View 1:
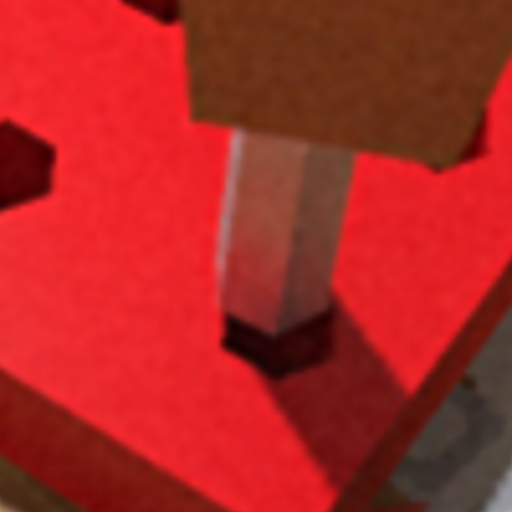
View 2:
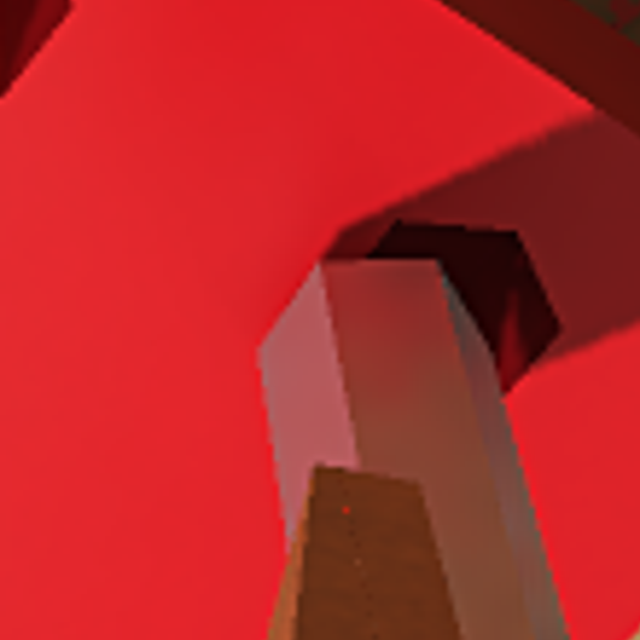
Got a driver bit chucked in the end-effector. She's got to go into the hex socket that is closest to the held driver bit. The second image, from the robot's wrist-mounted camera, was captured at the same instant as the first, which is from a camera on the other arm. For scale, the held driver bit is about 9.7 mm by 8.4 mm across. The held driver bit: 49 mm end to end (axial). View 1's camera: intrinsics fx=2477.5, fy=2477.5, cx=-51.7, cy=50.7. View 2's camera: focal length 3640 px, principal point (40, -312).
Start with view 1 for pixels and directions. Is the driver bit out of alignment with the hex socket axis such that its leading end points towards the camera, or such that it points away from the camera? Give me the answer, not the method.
Away
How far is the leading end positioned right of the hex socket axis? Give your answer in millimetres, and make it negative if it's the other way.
-1
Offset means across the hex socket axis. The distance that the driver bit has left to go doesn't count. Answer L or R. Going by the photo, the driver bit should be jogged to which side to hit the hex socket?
R
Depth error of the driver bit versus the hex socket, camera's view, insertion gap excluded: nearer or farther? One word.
farther
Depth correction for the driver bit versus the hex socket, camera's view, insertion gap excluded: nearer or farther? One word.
nearer
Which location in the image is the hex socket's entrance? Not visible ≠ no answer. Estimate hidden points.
(278, 327)
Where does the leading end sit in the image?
(270, 286)
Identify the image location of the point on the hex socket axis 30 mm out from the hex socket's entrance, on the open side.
(327, 82)
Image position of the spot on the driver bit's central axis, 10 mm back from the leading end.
(282, 213)
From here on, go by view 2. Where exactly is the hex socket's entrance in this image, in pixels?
(443, 319)
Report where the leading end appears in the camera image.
(372, 343)
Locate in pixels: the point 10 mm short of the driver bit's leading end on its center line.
(399, 468)
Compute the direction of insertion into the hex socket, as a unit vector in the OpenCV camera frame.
[0.01, -0.31, 0.95]
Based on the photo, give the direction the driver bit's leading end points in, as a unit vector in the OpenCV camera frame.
[-0.02, -0.33, 0.95]
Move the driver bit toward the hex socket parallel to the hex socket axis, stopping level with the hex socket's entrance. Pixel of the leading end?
(370, 330)
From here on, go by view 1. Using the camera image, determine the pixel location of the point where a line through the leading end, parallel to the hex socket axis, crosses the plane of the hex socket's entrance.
(268, 295)
